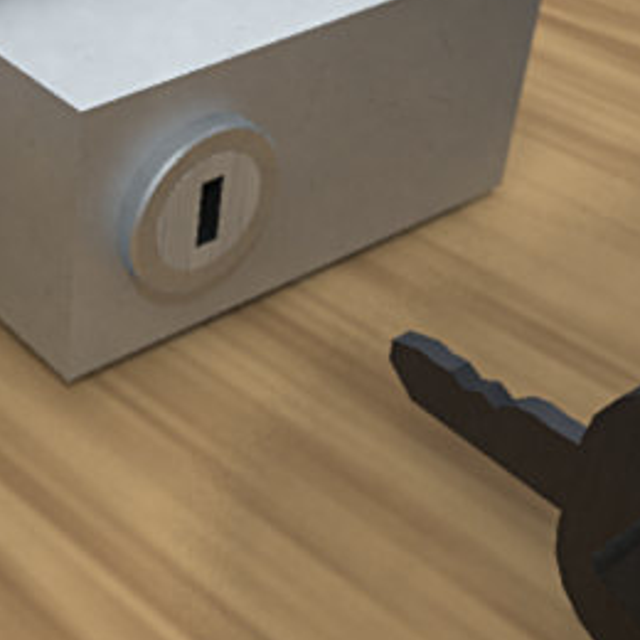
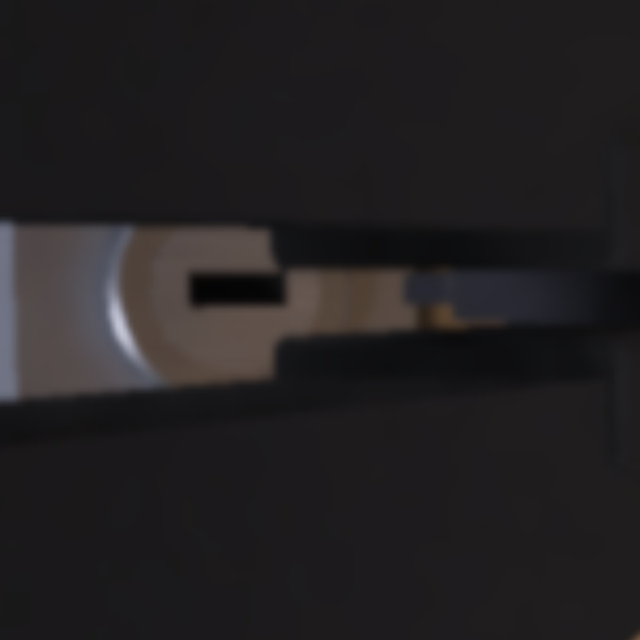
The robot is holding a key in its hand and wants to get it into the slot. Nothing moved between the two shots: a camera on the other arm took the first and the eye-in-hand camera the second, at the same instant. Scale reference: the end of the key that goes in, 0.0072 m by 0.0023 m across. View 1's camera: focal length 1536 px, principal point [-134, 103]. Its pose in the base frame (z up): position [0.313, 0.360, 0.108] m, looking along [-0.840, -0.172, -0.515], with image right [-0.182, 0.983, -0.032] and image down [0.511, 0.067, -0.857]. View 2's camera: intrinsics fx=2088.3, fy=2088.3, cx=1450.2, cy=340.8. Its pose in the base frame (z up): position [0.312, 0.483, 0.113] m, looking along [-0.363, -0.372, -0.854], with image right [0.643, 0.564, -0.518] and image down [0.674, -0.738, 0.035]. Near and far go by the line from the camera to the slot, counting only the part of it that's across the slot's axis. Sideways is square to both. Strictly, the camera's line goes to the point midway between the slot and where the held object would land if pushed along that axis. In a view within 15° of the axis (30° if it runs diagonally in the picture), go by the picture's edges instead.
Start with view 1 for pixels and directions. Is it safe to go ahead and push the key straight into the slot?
Yes. It's lined up and straight, so slide it straight in.
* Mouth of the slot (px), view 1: [209, 211]
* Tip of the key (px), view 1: [399, 344]
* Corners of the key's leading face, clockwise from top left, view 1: [392, 339], [410, 330], [407, 349], [388, 358]
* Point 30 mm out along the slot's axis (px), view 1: [451, 383]
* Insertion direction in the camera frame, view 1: [-0.51, -0.43, 0.74]
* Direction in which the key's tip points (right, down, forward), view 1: [-0.51, -0.43, 0.74]
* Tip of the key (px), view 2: [417, 289]
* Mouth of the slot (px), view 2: [238, 289]
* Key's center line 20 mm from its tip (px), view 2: [589, 291]
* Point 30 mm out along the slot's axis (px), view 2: [466, 292]
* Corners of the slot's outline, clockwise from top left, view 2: [187, 271], [286, 271], [287, 306], [188, 308]
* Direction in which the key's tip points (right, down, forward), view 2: [-0.86, -0.02, 0.52]
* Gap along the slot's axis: 24.1 mm
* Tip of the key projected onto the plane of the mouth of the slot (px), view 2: [238, 287]
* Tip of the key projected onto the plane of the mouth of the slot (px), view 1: [210, 210]
